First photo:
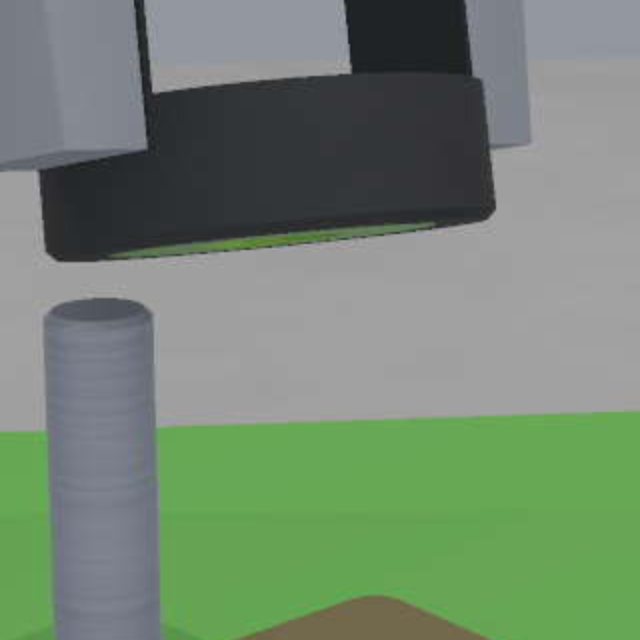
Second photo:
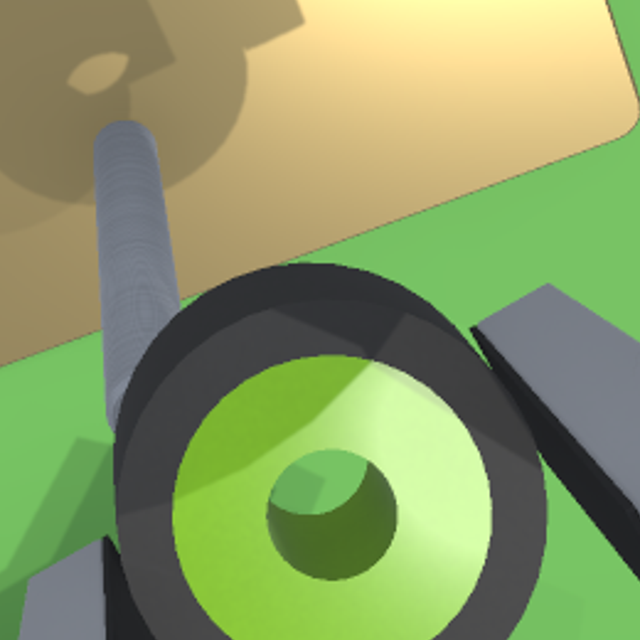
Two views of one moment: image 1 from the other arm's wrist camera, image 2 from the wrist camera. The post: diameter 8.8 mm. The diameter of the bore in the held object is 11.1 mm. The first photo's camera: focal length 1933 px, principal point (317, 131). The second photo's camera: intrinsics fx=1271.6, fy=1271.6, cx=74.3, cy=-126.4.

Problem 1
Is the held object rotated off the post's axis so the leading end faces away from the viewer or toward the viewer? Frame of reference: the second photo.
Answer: away

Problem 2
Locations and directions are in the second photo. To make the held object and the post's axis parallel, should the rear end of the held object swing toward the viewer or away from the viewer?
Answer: away

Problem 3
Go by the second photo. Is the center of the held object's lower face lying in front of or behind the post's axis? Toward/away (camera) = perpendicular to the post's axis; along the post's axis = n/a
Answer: behind

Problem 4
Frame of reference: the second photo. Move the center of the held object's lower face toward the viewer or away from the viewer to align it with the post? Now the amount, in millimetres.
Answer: 3.5 mm toward
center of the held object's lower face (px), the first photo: (273, 240)
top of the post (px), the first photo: (97, 309)
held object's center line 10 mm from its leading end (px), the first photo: (261, 118)
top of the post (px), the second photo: (151, 414)
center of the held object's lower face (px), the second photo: (308, 455)
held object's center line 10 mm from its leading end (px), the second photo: (329, 509)
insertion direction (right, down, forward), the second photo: [-0.01, -0.26, 0.97]
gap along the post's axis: 4.6 mm
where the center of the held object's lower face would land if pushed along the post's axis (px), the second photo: (299, 421)
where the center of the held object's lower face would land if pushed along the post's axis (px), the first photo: (273, 297)

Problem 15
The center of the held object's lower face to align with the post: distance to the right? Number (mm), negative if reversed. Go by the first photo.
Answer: -14.1

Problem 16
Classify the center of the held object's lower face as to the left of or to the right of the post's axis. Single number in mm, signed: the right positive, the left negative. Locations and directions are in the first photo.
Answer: 14.1

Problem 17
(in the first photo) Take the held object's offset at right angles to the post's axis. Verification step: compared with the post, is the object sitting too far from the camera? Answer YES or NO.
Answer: YES
